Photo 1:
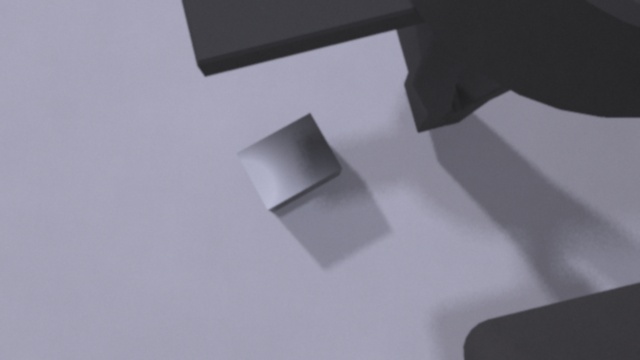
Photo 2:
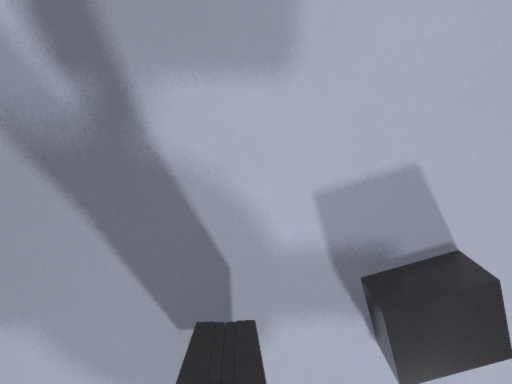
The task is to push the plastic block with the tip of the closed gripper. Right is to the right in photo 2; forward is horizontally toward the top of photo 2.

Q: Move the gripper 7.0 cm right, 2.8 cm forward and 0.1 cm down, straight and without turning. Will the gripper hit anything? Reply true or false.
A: true

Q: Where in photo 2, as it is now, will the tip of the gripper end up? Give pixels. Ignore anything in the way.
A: (496, 250)

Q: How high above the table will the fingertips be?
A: 0.8 cm
